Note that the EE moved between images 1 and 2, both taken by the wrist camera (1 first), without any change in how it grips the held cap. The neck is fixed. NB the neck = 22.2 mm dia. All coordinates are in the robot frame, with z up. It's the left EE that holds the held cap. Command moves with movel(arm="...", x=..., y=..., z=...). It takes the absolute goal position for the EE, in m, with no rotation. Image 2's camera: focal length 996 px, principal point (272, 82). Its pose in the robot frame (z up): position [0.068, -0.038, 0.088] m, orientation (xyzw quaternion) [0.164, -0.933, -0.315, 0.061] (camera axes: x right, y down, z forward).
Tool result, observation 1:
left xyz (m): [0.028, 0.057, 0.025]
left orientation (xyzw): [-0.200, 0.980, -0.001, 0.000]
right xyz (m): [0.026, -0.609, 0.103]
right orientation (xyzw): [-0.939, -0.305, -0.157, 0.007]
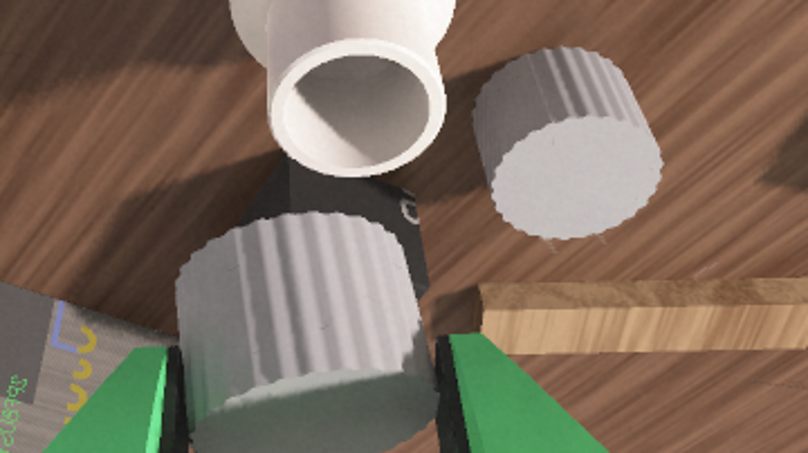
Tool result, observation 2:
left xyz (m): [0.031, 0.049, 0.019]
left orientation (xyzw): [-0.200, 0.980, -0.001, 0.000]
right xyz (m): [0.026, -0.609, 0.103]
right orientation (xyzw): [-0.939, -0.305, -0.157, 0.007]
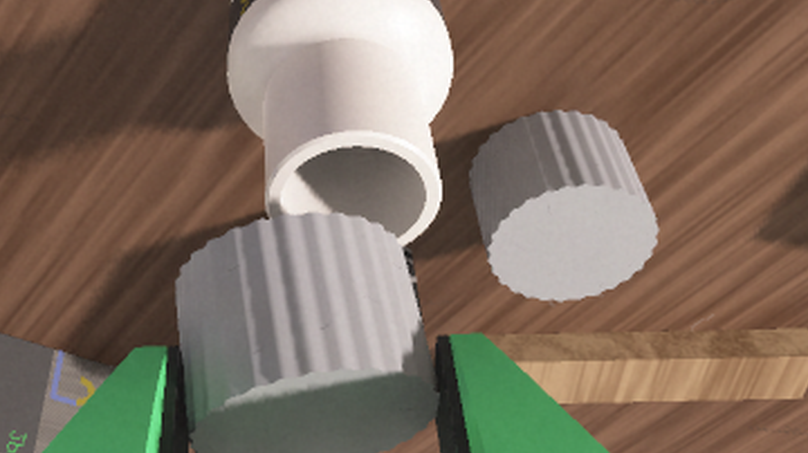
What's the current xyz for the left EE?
[0.031, 0.049, 0.019]
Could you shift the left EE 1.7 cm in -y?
movel(arm="left", x=0.031, y=0.032, z=0.019)
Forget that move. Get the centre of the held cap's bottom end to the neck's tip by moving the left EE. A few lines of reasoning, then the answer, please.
Now at [0.031, 0.049, 0.019]
Move by [-0.006, -0.008, -0.008]
x: 0.031 - 0.006 = 0.025
y: 0.049 - 0.008 = 0.041
z: 0.019 - 0.008 = 0.011
So: movel(arm="left", x=0.025, y=0.041, z=0.011)
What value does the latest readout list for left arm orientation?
[-0.200, 0.980, -0.001, 0.000]
